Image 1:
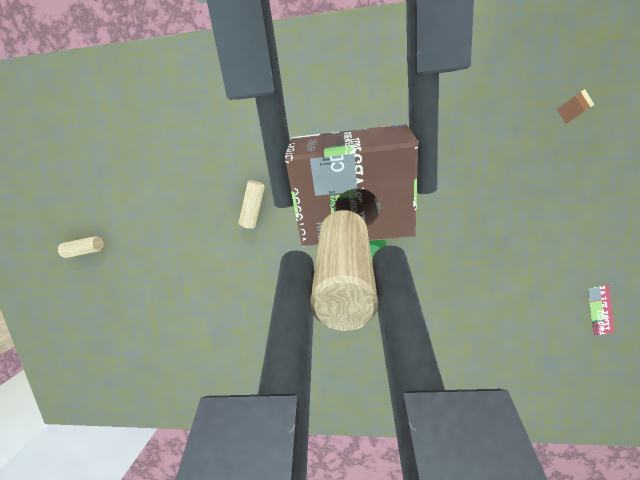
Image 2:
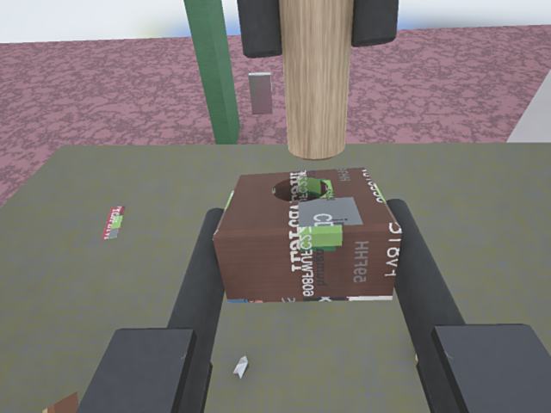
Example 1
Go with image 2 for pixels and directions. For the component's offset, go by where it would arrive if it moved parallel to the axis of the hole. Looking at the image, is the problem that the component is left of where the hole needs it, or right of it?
It's right of it.

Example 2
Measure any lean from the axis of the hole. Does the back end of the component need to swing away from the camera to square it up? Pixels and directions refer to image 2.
Yes

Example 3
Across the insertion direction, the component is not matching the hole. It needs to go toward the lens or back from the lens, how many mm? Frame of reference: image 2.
Toward the lens, 2.3 mm.

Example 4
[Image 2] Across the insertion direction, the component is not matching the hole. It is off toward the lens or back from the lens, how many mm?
Back from the lens, 2.3 mm.
